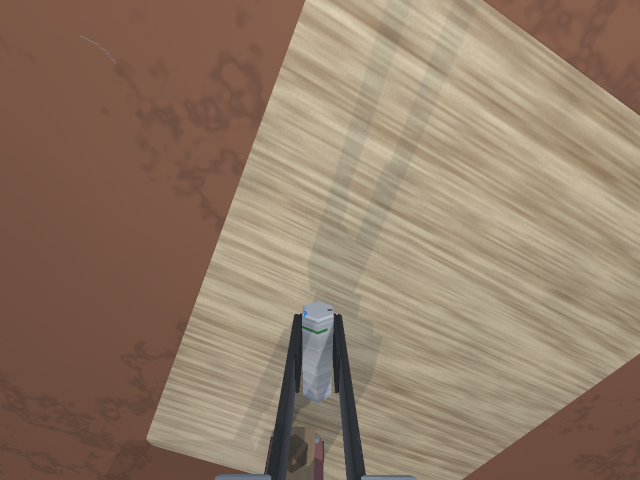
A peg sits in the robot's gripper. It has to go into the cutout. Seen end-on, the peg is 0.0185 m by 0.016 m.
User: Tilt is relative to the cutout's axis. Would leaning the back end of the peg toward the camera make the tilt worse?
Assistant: No
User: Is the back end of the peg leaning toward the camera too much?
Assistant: No
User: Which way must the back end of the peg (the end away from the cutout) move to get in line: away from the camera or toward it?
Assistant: Toward it
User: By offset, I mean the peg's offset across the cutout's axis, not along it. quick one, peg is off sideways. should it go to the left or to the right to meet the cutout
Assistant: to the left
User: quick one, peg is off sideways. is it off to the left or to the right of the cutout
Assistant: to the right
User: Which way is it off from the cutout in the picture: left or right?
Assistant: Right
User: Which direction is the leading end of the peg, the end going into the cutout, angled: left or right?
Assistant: right
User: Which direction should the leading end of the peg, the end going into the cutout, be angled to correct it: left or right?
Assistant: left
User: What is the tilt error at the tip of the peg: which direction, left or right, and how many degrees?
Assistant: Right, 5°
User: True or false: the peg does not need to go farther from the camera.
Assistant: True
